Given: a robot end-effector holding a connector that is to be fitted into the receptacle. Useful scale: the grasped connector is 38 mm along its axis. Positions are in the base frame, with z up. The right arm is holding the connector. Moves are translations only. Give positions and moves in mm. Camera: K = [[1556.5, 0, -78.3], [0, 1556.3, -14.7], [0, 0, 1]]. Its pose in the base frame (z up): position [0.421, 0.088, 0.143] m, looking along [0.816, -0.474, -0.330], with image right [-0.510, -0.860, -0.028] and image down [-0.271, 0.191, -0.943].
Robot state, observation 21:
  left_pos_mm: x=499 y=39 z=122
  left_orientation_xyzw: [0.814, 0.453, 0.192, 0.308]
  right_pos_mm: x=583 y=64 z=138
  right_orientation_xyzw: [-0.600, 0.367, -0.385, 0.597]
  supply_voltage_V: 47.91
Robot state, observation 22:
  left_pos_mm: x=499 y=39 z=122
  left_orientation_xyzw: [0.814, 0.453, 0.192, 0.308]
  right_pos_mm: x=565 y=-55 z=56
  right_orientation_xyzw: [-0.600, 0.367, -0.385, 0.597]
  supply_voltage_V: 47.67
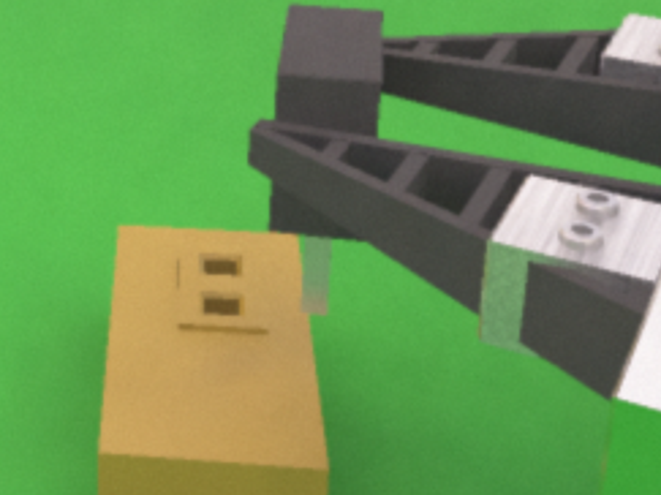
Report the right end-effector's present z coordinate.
56 mm
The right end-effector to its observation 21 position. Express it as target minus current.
x=18 y=119 z=82
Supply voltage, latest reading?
47.67 V
